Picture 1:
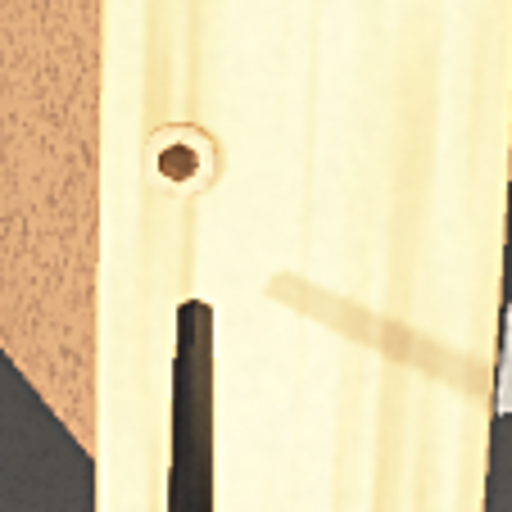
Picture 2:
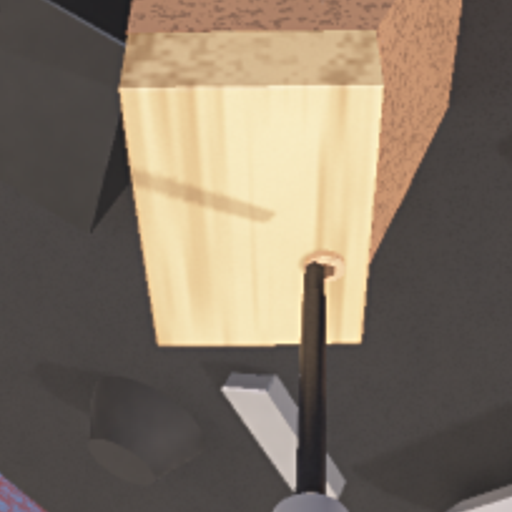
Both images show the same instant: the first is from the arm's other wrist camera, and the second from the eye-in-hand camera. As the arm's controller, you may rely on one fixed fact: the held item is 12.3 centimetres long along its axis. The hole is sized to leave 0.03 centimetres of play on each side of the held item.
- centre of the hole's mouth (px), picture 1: [178, 162]
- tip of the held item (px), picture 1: [194, 313]
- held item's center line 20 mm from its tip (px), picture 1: [193, 418]
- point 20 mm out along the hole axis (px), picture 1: [166, 207]
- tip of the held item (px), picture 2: [314, 269]
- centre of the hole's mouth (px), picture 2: [325, 271]
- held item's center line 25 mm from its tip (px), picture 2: [313, 345]
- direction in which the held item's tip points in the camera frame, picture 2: [-0.01, -0.45, 0.89]
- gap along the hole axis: 1.22 cm
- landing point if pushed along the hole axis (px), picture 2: [312, 226]
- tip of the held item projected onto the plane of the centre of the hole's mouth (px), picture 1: [200, 280]

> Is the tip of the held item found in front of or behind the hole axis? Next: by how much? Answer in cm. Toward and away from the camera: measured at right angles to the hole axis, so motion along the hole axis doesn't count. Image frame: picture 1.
1.41 cm behind

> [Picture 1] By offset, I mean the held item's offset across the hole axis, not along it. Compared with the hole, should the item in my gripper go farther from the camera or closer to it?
It should go closer to the camera.

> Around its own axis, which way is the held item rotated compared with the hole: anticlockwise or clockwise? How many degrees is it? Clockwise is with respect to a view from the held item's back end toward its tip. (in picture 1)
Hard to tell from this view: somewhere between 15 degrees clockwise and 12 degrees anticlockwise. A closer look or another angle would help.

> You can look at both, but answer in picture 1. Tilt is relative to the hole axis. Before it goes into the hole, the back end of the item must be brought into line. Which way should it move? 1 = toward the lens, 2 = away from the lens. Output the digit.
1

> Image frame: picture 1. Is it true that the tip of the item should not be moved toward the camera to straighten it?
Yes

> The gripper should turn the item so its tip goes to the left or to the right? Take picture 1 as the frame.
So the tip goes to the right.

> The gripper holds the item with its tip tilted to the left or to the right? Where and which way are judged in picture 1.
The tip is tilted to the left.

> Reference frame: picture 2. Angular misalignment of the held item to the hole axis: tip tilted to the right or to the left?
right

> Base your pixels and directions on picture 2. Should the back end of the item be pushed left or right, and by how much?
Right, 2°

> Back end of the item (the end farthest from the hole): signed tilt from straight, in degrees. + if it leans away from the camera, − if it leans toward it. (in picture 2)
-16°

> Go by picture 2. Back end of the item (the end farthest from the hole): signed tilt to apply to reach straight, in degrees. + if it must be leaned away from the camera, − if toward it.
16°
